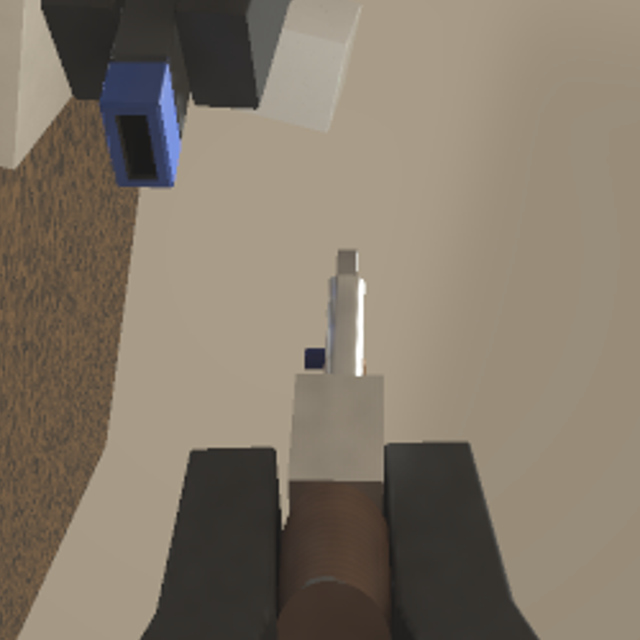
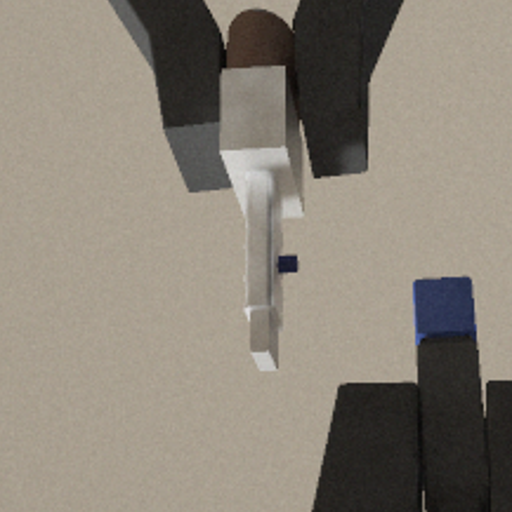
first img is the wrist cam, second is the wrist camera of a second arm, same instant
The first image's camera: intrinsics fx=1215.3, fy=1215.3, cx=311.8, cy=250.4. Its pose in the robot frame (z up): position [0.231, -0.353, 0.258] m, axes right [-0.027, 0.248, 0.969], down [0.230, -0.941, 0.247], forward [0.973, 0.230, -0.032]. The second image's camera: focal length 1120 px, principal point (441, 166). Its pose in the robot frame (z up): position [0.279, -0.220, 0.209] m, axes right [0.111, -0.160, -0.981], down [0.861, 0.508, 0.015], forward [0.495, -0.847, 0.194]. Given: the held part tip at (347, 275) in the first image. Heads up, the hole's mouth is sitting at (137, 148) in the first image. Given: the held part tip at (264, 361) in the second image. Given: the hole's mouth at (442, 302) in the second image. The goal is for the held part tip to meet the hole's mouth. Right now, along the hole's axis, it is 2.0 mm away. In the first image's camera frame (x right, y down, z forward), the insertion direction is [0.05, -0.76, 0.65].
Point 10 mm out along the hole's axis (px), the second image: (436, 224)
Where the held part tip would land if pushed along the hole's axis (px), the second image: (264, 376)
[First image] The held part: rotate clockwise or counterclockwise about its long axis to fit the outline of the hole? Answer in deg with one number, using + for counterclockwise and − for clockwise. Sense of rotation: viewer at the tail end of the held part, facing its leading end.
0
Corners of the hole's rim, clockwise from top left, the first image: (118, 117), (143, 118), (154, 178), (130, 177)
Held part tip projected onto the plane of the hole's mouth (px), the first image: (348, 262)
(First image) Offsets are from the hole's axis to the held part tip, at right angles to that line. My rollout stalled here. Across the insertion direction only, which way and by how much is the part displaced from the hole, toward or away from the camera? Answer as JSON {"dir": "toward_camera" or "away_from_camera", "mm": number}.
{"dir": "away_from_camera", "mm": 14.3}
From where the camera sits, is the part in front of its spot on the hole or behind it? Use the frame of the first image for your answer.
behind
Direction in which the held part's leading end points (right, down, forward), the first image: [0.05, -0.68, 0.73]
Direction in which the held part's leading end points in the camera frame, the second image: [0.07, 0.89, -0.45]
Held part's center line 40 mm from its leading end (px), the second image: (264, 88)
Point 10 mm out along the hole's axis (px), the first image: (122, 218)
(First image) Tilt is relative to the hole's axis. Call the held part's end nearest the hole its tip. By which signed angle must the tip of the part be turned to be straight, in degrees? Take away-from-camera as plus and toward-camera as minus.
-6°
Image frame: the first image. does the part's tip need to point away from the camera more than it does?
no
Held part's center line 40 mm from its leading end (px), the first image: (335, 582)
